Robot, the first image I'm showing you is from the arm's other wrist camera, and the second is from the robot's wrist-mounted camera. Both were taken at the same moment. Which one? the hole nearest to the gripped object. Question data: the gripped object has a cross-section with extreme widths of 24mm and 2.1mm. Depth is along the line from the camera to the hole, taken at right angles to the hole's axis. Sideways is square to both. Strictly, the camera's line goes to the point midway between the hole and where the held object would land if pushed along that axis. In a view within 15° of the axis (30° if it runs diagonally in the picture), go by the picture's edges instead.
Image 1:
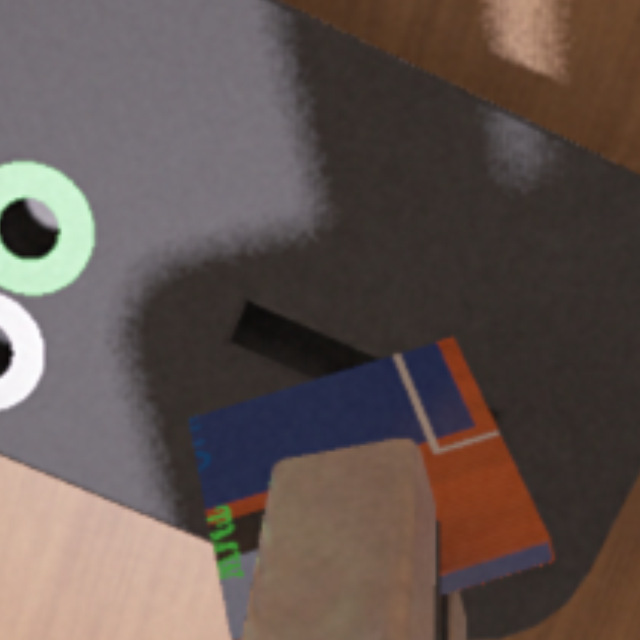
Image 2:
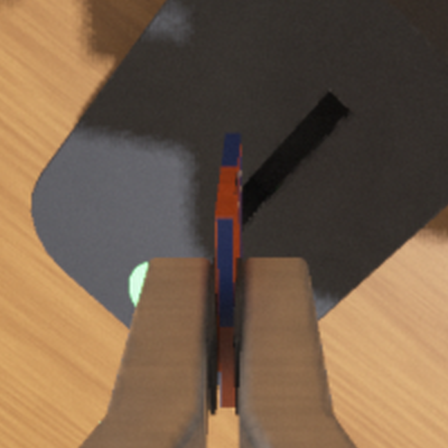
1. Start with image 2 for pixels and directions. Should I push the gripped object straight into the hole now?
No. Swing the gripped object's back end 12° to the left and 16° away from the viewer, pivoting on its leading end. Turn it 40° clockwise, as seen from its back end. Move the gripped object 4 mm toward the viewer. Then slide it straight in.

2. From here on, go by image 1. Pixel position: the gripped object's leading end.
(323, 386)

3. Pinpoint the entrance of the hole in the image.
(366, 378)

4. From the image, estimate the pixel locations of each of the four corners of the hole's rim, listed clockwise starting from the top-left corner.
(246, 300), (500, 414), (481, 453), (229, 342)

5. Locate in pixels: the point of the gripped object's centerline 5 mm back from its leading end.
(333, 415)

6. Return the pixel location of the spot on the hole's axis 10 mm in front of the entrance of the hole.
(366, 400)

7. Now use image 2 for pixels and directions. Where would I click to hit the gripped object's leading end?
(234, 216)

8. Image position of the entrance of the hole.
(283, 163)

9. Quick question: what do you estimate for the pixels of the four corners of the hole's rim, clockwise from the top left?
(328, 91), (350, 113), (242, 227), (222, 208)

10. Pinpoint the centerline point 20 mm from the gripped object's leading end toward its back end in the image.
(230, 274)

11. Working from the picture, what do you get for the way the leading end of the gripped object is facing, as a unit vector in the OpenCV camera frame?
[0.00, -0.46, 0.89]

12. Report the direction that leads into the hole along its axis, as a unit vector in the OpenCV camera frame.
[0.33, -0.51, 0.80]

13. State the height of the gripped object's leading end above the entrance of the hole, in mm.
13 mm

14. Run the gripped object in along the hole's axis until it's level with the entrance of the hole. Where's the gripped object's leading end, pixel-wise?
(265, 179)

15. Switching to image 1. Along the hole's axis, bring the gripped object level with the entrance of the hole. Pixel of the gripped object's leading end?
(326, 359)

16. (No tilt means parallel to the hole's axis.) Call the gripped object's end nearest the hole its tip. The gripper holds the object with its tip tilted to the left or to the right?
The tip is tilted to the left.

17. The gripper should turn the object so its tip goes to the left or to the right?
So the tip goes to the right.
